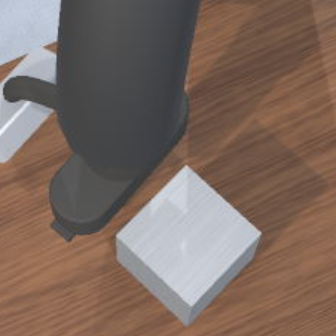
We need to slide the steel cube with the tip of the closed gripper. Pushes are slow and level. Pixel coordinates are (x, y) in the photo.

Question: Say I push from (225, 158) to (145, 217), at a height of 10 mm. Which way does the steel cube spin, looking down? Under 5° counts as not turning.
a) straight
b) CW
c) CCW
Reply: c
